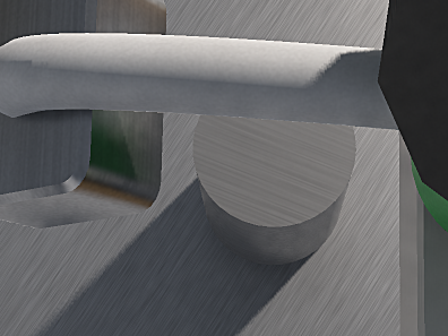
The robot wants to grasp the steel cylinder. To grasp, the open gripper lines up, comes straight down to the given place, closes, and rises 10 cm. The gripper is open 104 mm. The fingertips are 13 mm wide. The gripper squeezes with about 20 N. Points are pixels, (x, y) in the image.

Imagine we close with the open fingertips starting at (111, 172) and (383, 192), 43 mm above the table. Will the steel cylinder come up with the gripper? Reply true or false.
true
